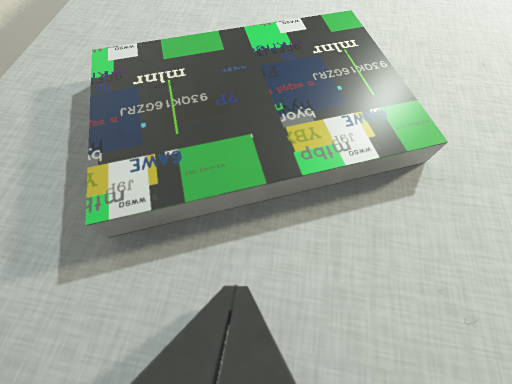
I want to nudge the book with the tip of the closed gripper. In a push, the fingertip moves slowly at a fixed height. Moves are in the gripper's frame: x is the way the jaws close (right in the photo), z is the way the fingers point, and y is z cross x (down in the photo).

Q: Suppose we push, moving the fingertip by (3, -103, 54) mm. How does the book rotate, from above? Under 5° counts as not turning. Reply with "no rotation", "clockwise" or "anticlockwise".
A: no rotation

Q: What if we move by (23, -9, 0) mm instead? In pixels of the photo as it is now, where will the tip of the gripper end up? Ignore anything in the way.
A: (279, 273)

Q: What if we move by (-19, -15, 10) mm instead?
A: (205, 255)

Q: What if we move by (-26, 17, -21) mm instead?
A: (172, 347)

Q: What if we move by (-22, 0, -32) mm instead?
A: (175, 322)
